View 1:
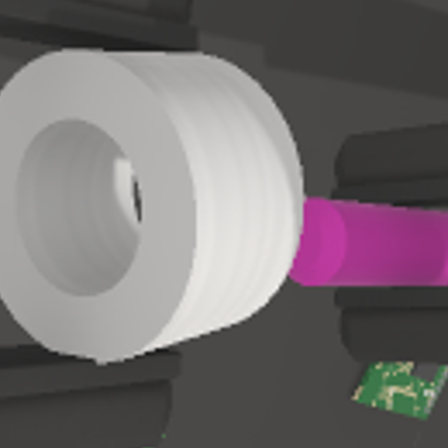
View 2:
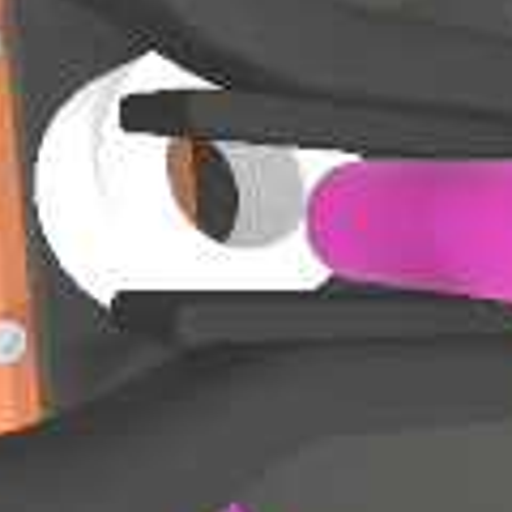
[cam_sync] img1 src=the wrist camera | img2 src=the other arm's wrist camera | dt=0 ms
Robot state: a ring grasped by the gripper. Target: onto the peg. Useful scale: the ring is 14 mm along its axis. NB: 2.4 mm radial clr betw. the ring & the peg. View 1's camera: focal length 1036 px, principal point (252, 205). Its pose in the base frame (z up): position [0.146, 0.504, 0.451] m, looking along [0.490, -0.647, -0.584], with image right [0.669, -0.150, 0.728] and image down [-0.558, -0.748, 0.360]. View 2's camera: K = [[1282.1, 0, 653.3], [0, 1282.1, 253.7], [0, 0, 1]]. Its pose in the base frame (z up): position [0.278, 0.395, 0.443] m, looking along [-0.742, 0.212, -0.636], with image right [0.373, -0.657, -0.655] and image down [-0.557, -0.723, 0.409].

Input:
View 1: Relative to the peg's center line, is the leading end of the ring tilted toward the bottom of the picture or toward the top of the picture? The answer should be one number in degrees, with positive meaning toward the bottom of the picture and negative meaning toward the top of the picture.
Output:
-9
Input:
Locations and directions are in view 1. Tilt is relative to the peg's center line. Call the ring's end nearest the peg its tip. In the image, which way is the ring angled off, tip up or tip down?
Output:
Tip up
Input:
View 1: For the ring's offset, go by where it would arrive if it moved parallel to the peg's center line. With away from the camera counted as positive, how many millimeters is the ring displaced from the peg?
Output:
-1.1 mm
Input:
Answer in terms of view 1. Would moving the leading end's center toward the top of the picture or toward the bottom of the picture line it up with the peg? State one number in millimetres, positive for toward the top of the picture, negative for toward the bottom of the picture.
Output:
-3.8
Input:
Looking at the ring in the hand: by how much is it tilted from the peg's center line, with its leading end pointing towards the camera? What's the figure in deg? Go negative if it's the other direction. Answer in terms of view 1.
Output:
-6
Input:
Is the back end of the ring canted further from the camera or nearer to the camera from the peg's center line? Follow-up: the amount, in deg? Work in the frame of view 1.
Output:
Nearer, 6°
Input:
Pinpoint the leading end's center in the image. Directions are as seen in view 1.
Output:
(190, 192)
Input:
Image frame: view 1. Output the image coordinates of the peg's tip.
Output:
(300, 241)
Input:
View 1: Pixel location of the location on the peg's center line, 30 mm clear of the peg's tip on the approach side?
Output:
(58, 227)
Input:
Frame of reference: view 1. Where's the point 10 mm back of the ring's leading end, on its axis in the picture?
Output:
(111, 203)
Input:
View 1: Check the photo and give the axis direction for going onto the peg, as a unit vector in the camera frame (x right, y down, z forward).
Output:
[0.67, 0.06, 0.74]
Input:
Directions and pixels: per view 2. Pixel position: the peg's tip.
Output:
(349, 219)
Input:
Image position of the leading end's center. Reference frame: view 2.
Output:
(243, 170)
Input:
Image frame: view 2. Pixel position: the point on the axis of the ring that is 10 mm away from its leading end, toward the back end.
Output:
(190, 187)
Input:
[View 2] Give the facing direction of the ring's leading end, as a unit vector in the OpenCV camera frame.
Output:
[0.71, -0.12, -0.69]
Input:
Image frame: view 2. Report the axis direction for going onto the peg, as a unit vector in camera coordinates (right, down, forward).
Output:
[0.65, 0.05, -0.76]
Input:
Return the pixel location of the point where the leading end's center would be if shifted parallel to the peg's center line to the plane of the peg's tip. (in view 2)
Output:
(333, 170)
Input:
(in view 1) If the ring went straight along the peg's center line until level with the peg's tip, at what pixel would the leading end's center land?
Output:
(311, 204)
